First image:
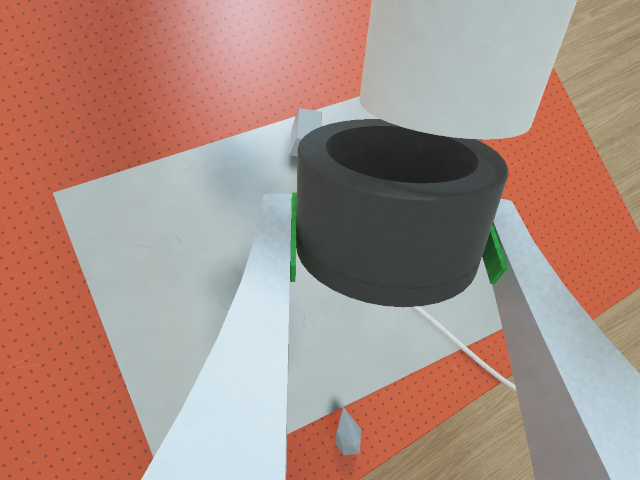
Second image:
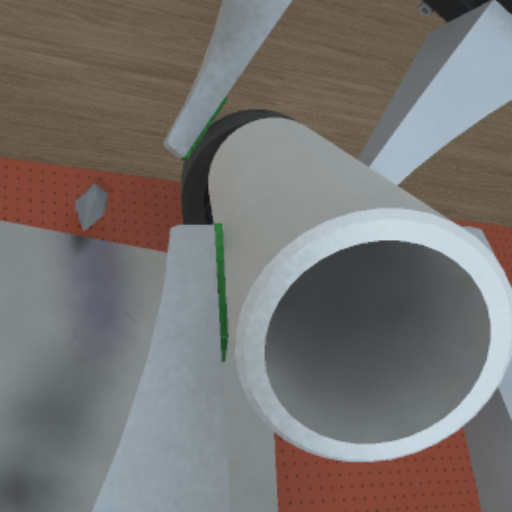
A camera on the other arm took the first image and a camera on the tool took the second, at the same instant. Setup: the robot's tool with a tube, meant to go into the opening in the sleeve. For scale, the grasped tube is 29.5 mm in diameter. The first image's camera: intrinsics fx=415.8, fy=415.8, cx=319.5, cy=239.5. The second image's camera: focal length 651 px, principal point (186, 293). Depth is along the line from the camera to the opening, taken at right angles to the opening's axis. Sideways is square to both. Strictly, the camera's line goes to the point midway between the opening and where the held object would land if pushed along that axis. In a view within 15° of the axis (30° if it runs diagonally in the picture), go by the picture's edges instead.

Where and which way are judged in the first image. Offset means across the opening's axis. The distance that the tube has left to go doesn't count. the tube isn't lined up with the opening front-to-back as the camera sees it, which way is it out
forward, toward the camera

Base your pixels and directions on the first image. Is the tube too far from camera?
No

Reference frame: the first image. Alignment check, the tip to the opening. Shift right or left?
left

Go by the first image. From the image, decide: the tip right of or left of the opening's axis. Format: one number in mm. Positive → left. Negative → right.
-6

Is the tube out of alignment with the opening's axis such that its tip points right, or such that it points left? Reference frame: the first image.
left

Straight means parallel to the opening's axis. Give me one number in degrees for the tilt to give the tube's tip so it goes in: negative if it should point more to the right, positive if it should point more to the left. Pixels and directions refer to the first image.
-2°
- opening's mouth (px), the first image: (400, 150)
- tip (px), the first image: (442, 108)
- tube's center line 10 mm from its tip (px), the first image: (457, 47)
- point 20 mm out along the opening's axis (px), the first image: (418, 42)
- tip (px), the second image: (271, 182)
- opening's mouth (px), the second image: (263, 204)
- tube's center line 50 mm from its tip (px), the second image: (309, 242)
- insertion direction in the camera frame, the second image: [-0.01, -0.38, 0.93]
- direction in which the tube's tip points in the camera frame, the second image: [0.00, -0.35, 0.94]
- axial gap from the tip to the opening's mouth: 10 mm
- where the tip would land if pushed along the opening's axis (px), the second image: (265, 173)
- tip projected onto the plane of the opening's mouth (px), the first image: (431, 163)
